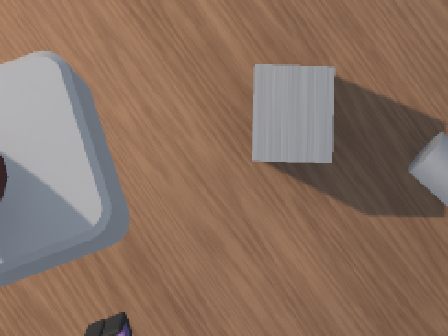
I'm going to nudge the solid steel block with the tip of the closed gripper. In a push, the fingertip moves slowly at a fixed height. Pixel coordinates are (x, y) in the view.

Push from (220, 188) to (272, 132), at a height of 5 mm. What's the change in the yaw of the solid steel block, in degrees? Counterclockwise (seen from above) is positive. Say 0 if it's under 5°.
0
